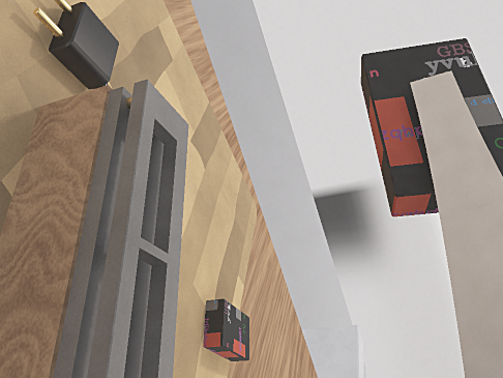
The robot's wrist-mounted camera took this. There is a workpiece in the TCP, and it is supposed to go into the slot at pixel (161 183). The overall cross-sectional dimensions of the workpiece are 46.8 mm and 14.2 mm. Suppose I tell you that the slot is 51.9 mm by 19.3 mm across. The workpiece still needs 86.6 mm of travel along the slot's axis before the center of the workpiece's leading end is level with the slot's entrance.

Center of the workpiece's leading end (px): (375,130)
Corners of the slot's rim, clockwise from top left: (154,118), (177,140), (168,253), (140,237)
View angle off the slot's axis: 60 degrees
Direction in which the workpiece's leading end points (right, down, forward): [-0.98, 0.13, 0.17]
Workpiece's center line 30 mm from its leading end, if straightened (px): (490,105)
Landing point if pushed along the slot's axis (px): (123,186)

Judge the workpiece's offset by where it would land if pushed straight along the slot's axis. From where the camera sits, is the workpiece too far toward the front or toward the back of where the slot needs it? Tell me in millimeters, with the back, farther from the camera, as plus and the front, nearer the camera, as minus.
-26.4 mm

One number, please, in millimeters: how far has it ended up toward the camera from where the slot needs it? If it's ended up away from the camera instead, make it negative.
+26.4 mm

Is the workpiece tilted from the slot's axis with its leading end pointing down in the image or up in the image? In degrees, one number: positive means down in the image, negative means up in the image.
-5

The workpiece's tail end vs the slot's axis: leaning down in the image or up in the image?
Down

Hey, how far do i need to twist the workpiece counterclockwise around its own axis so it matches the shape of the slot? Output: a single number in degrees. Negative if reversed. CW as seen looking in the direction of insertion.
0

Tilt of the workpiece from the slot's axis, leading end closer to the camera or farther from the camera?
Closer

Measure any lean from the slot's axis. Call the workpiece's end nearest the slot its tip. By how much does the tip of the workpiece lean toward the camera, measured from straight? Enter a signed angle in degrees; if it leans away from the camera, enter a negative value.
10°
